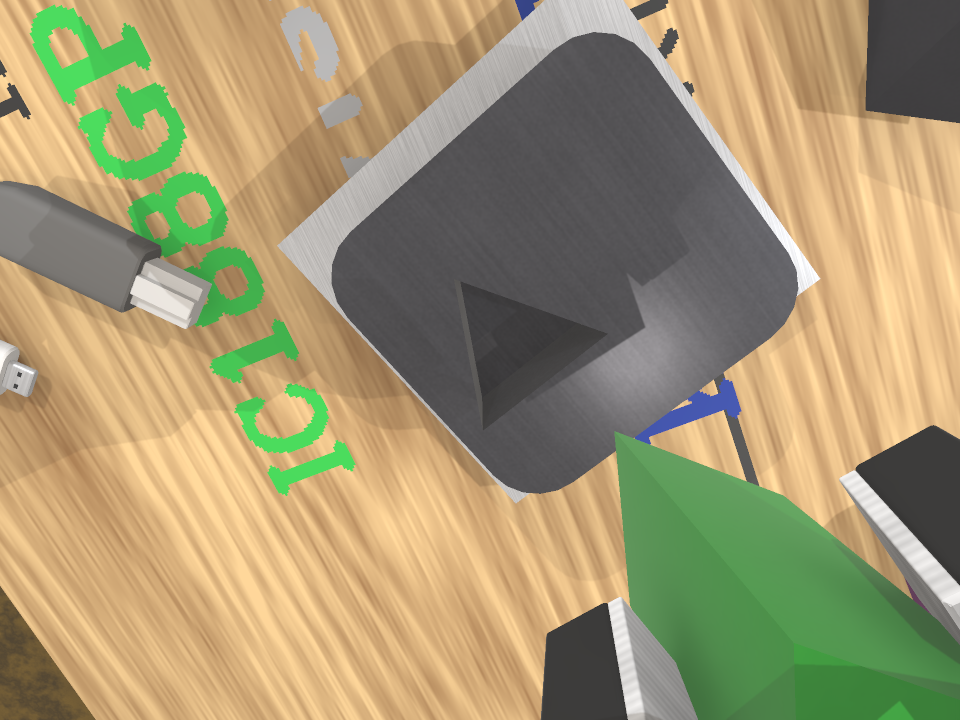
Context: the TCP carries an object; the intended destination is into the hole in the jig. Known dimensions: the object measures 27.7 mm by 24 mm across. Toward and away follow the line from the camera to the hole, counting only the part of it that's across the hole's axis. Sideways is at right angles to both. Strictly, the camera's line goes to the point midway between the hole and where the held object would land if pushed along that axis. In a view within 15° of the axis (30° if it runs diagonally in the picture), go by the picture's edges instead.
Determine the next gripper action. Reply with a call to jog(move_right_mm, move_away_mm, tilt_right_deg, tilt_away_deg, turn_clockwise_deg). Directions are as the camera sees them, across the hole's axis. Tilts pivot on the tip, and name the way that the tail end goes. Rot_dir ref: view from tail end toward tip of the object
jog(-15.5, -18.0, -6, 2, -3)
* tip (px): (676, 512)
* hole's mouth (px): (514, 349)
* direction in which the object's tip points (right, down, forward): [-0.07, -0.22, 0.97]
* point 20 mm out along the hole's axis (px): (520, 382)
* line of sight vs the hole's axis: 17 degrees
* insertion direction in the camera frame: [0.01, -0.30, 0.96]
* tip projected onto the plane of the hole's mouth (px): (615, 399)
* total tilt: 6 degrees
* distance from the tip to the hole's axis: 23.8 mm
